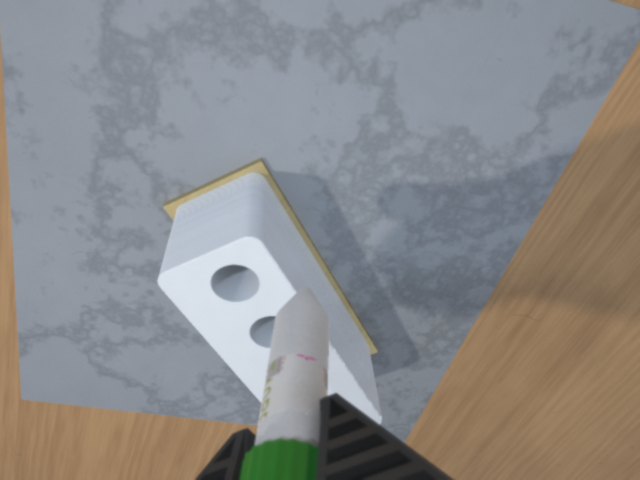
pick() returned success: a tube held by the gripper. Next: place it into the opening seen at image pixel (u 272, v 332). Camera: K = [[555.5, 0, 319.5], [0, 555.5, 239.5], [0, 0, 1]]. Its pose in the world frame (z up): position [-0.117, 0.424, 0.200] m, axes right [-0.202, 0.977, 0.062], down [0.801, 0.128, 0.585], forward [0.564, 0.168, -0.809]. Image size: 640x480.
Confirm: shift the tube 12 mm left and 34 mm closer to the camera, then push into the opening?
Not yet. That move goes the wrong way. Tilt the tube's back end 6° right and 3° farther from the camera, pivoting on its leading end. Shift the tube 12 mm left and 34 mm farther from the camera. Then push it straight in.
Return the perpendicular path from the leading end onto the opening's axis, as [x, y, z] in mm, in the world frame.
[36.1, -5.3, 0.0]
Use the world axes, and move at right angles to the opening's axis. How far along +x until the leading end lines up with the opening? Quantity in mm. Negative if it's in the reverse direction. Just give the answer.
36
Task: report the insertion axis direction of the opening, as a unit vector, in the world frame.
[0.00, 0.00, -1.00]
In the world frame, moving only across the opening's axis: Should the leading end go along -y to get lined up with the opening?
yes
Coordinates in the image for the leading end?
(305, 291)
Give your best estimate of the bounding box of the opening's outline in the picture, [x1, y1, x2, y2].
[249, 315, 294, 348]
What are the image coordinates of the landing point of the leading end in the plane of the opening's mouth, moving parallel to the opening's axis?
(303, 260)
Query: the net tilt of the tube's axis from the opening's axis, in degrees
6
